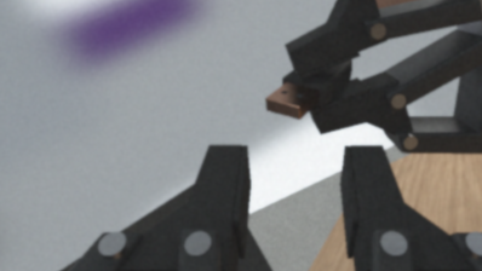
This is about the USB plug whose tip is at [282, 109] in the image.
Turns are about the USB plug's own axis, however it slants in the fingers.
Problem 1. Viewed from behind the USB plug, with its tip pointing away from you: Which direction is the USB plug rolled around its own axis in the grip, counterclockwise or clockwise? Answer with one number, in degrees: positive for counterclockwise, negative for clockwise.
+19
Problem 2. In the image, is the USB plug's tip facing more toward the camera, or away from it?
toward
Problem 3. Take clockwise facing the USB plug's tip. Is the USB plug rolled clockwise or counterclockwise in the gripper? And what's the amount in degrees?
19° clockwise
